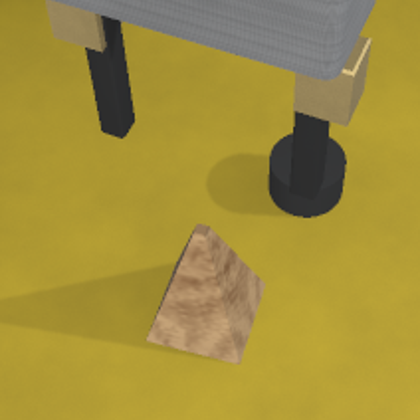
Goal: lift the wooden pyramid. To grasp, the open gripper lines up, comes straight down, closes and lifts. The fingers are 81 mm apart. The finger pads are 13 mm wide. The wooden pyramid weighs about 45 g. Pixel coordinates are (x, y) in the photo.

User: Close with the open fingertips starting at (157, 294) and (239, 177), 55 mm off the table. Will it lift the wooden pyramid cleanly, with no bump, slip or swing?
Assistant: Yes
